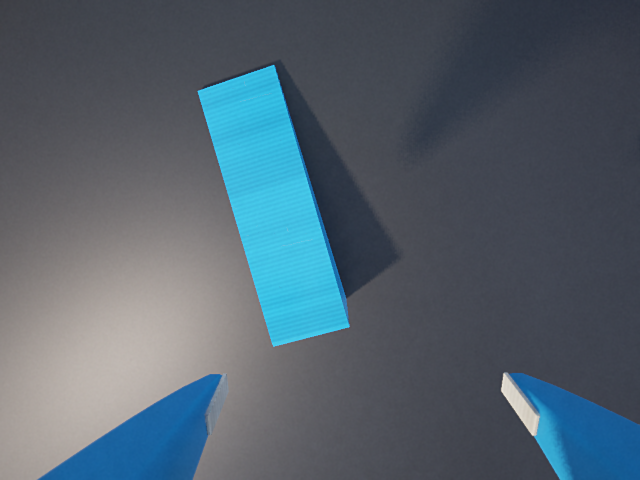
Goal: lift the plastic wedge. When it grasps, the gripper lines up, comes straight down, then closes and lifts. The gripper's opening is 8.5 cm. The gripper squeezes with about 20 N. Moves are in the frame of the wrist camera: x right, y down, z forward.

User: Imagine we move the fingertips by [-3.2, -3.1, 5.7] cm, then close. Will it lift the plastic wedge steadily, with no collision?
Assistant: Yes
